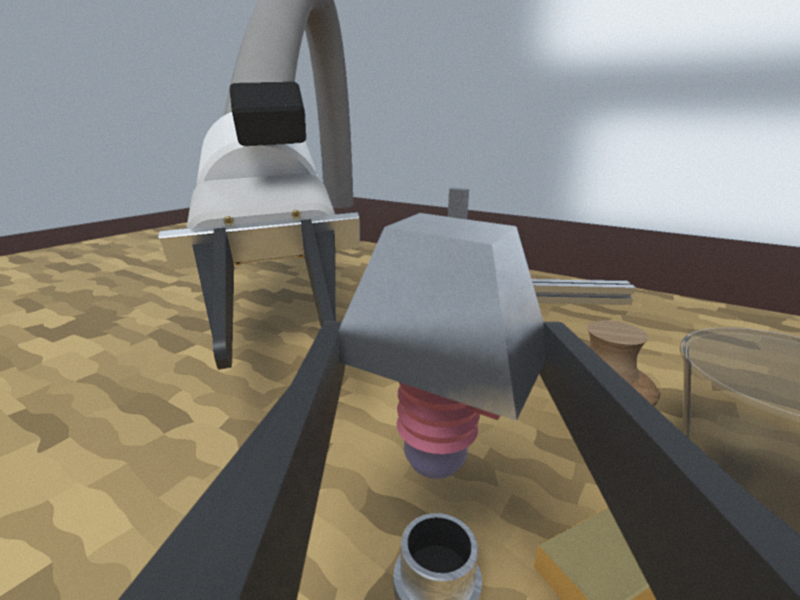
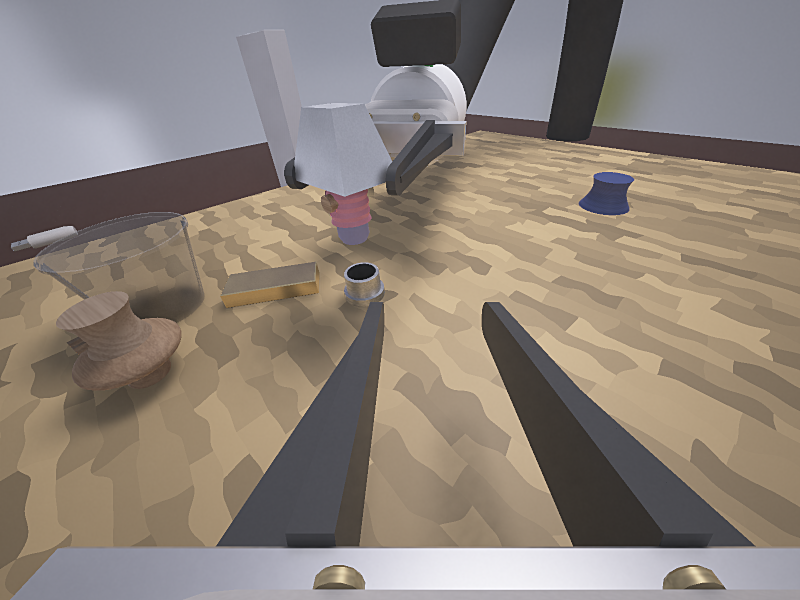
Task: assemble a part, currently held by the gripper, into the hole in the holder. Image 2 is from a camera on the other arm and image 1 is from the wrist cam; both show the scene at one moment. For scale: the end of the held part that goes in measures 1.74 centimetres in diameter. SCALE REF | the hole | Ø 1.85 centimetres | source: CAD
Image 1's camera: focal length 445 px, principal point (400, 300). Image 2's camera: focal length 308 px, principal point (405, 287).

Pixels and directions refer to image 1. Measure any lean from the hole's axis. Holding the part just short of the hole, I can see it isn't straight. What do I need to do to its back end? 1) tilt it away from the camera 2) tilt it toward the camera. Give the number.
1
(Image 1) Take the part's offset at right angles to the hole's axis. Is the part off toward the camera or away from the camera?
away from the camera
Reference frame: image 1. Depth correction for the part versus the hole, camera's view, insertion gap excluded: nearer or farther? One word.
nearer
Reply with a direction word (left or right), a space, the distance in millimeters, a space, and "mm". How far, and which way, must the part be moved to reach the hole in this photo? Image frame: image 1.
right 3 mm
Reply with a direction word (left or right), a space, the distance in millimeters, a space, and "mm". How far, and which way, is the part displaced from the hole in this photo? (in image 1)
left 3 mm
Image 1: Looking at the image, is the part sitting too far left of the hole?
Yes
